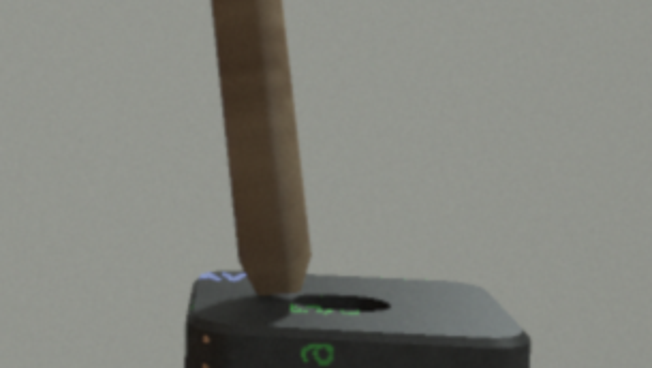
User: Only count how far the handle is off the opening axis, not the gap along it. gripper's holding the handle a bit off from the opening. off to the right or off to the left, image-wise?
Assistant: to the left
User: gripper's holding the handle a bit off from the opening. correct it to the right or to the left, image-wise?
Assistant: to the right
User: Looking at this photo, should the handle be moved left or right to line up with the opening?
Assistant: It should be moved right.
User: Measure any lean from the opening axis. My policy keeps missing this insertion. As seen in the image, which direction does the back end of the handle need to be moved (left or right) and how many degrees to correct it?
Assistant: Right, 9 degrees
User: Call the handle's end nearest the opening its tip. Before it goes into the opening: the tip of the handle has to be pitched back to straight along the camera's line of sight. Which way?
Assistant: Away from the lens
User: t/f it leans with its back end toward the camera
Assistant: false
